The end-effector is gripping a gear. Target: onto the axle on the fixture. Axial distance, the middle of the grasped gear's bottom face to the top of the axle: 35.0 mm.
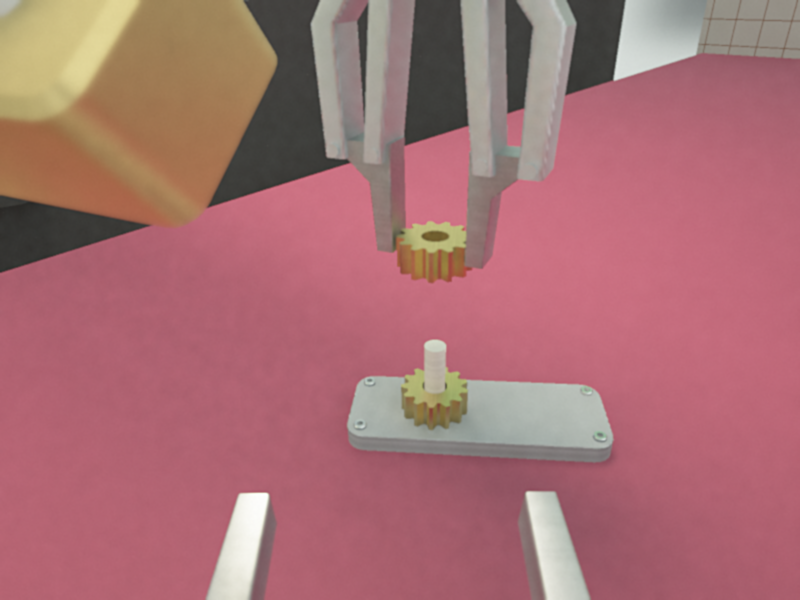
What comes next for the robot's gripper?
It's lined up and straight, so guide it straight on.
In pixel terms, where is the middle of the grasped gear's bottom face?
[434, 265]
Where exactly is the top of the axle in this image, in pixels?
[435, 345]
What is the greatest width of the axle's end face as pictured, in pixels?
21 px
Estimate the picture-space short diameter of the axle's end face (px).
12 px
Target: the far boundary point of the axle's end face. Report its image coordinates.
[435, 339]
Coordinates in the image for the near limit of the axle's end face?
[435, 351]
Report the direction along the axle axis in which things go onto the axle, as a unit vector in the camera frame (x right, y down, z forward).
[0.02, 0.88, 0.48]
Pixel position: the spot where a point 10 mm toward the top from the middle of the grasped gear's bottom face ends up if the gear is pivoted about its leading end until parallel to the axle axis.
[435, 240]
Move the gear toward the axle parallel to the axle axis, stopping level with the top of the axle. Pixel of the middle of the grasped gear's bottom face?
[434, 345]
